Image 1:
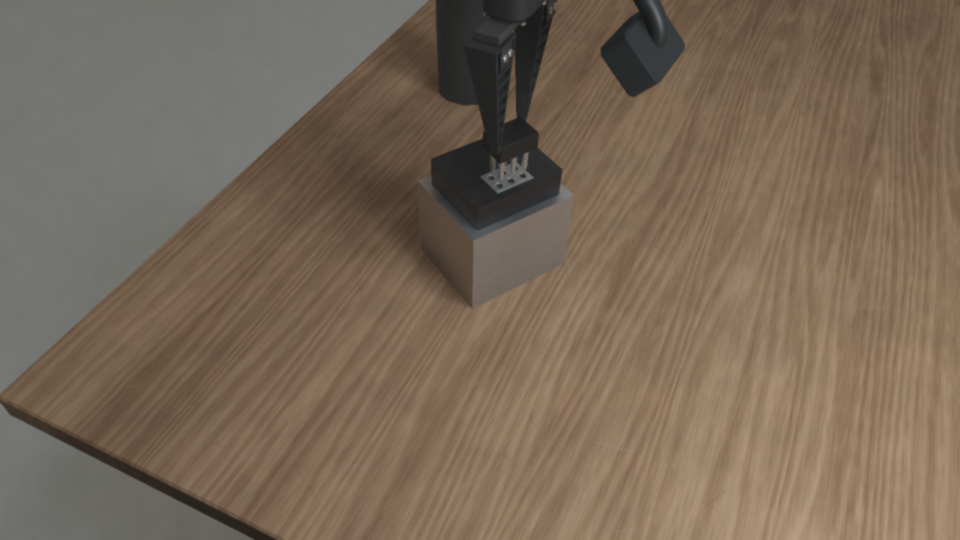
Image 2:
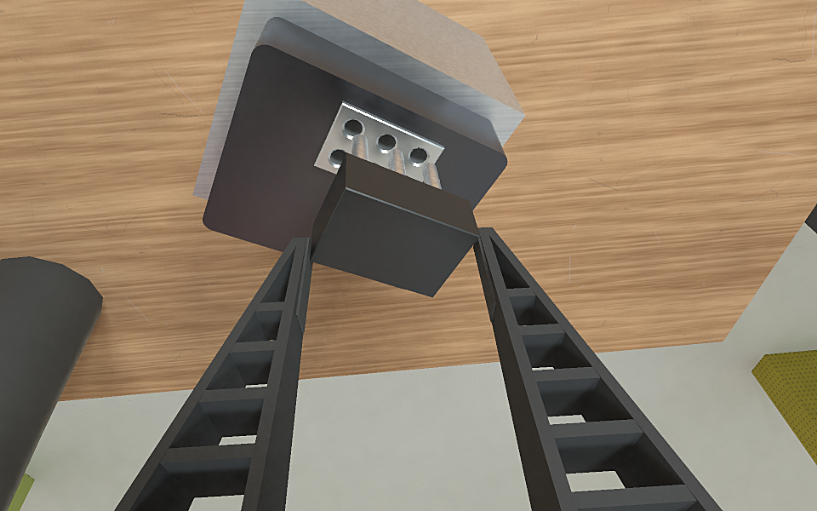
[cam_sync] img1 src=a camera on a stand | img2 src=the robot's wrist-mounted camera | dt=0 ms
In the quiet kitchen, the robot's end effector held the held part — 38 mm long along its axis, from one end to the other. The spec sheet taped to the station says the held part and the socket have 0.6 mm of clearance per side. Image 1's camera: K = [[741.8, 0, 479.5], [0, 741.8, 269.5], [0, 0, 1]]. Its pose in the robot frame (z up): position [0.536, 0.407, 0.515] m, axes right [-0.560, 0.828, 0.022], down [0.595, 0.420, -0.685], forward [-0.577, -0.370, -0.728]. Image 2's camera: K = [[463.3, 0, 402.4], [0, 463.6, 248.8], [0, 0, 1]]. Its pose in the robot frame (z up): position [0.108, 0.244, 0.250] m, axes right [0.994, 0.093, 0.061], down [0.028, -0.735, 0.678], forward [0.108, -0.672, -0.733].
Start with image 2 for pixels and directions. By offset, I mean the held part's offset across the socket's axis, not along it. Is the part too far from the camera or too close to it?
Too close to the camera, by 1.8 mm.
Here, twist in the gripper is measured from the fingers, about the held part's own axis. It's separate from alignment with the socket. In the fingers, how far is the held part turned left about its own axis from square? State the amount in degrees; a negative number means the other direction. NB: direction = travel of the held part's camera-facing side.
-28
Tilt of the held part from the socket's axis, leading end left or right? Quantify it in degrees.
Left, 1 deg
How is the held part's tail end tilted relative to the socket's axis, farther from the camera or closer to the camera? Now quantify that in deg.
Closer, 1 deg
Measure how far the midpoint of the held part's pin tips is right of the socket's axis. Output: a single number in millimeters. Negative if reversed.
+2.4
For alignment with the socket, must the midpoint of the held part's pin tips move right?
No
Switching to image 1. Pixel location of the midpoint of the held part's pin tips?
(508, 168)
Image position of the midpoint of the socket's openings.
(506, 176)
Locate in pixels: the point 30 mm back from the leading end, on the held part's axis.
(510, 139)
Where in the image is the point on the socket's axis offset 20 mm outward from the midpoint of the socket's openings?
(508, 157)
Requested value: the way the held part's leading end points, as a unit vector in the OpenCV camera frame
[-0.03, 0.67, 0.74]
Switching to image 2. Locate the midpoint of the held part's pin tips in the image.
(387, 170)
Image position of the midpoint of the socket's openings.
(379, 157)
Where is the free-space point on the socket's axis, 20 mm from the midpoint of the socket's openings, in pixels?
(380, 192)
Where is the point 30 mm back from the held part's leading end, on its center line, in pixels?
(392, 230)
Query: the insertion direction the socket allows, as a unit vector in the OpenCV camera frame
[-0.06, -0.68, 0.73]
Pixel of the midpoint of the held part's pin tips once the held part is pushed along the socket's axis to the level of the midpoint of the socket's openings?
(385, 152)
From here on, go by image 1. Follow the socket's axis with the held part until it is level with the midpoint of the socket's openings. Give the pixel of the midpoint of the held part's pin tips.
(507, 178)
